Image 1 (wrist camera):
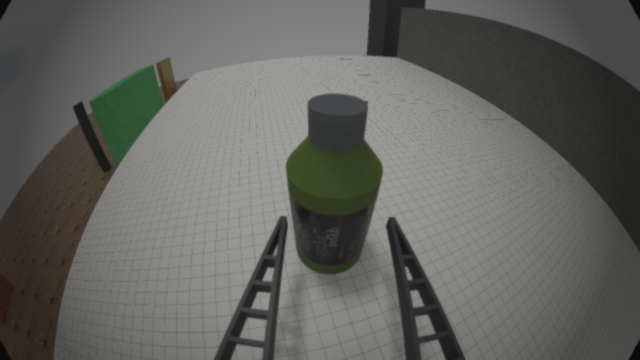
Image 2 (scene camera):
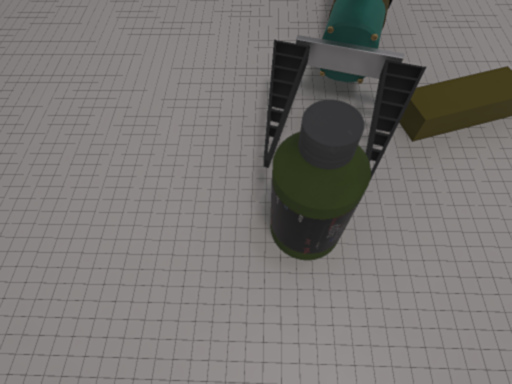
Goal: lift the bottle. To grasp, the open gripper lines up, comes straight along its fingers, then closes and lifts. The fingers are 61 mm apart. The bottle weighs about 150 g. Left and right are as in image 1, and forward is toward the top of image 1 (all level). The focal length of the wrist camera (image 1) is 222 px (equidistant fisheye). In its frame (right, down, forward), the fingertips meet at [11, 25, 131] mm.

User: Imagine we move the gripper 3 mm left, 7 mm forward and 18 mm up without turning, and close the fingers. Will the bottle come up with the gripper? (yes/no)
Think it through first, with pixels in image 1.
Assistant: Open fingertips: [279, 191] and [386, 192]
Their height above the table: 67 mm
Way in: clear.
The fingers overlap it by 19 mm from their tips.
Width at the pads: 50 mm
Once gripped, the pads press on it about 15° from head-on.
Weight: about 150 g
Center of mass: [332, 204]
The pads can hold that.
Answer: yes
